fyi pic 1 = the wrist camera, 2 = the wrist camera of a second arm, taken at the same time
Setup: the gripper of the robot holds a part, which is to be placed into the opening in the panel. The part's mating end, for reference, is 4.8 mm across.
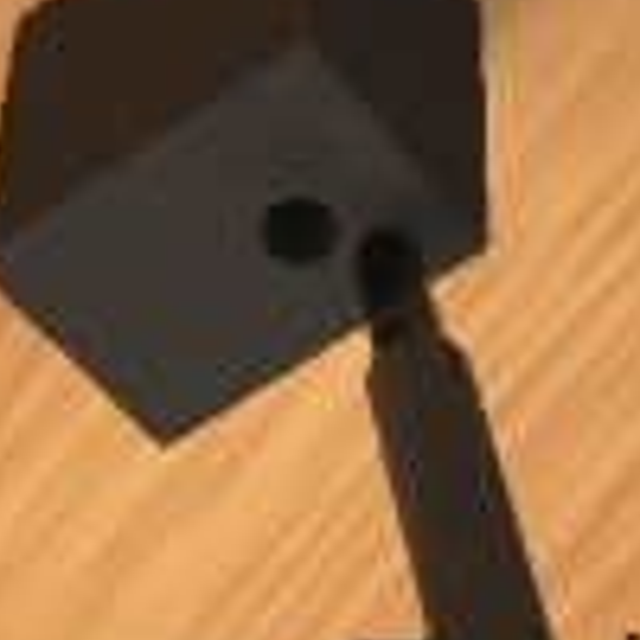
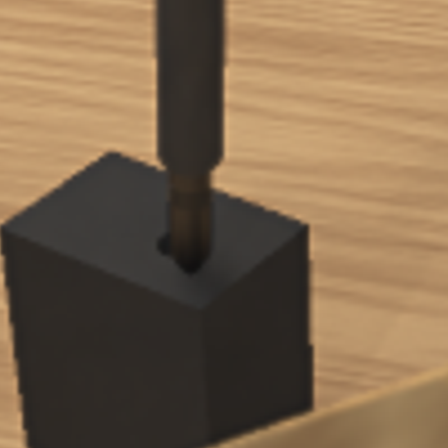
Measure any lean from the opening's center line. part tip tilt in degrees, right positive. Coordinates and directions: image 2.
-3
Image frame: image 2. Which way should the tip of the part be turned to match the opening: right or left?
Right
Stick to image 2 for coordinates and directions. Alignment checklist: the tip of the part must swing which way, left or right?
right
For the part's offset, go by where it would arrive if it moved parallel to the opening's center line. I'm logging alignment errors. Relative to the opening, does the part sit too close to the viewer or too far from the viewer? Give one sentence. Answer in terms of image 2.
It sits too close to the viewer.
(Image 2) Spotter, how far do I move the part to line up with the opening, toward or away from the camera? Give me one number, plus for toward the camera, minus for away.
-5.3 mm
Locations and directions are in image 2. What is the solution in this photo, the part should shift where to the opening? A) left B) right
A
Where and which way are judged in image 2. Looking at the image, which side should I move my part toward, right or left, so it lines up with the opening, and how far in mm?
Left, 0.8 mm
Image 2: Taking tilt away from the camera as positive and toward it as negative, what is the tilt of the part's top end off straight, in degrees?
-9°
